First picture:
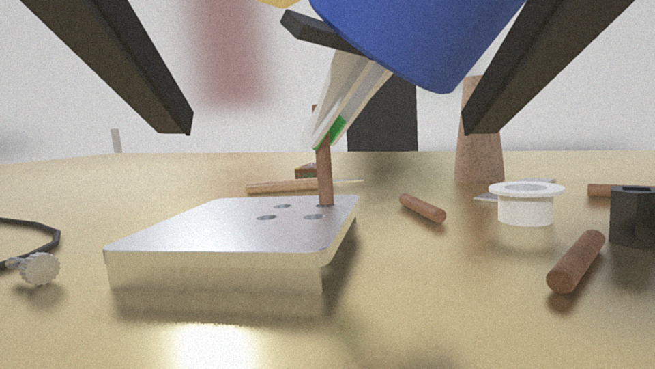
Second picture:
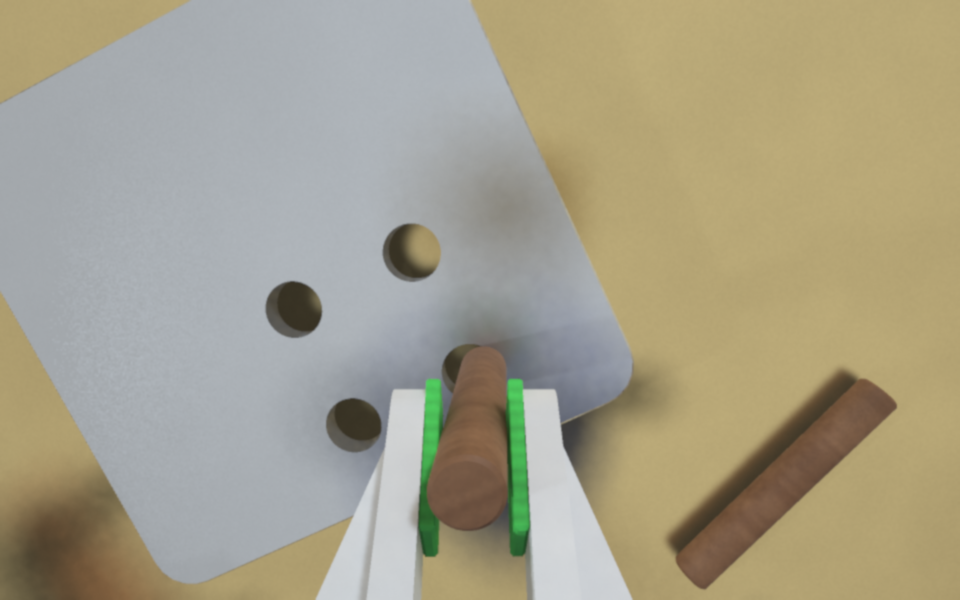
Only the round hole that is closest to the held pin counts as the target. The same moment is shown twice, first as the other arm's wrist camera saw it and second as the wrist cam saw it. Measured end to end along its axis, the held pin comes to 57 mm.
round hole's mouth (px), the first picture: (325, 205)
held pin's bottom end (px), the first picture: (326, 203)
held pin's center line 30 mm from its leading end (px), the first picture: (322, 152)
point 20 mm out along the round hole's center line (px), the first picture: (322, 170)
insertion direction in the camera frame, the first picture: [0.07, 0.98, 0.16]
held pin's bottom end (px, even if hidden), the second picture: (483, 368)
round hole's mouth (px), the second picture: (470, 371)
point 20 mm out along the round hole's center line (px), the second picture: (463, 402)
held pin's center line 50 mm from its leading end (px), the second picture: (470, 470)
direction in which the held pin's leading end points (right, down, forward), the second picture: [0.04, -0.14, 0.99]
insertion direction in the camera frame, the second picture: [0.04, -0.14, 0.99]
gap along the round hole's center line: 0.1 mm
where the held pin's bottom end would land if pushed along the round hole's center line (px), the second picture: (483, 367)
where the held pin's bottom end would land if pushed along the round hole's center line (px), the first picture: (326, 204)
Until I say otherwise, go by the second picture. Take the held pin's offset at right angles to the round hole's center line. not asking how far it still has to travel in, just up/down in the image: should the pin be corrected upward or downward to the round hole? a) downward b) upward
a
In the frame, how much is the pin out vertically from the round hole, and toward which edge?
0.8 mm, toward the top edge
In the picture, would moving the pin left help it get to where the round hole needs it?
Yes
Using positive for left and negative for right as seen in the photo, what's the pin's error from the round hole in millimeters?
-2.6 mm
